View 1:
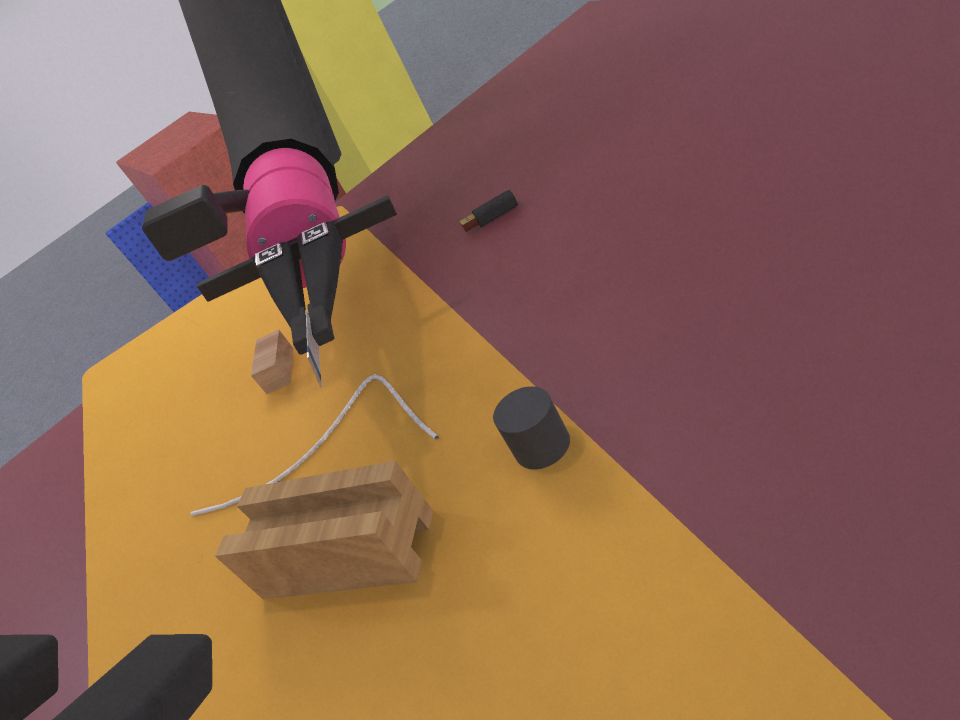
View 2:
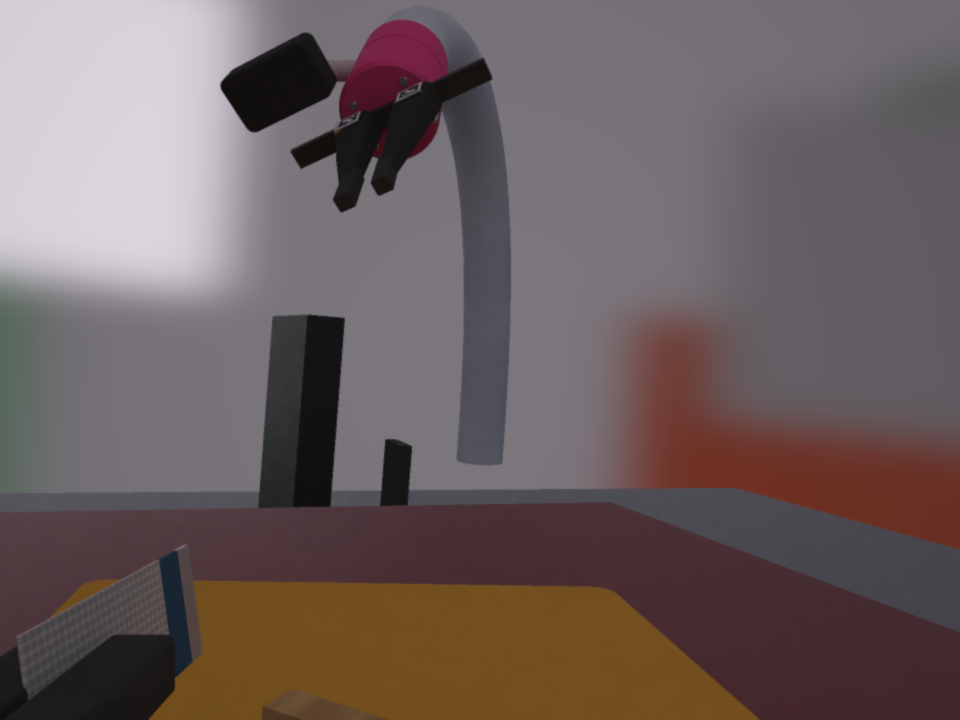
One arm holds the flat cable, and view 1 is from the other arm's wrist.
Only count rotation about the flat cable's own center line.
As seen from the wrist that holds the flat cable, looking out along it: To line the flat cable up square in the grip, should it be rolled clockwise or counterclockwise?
Clockwise
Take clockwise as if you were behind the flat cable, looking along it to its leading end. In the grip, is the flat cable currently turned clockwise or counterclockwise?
Counterclockwise
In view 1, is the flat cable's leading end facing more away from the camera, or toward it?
Toward
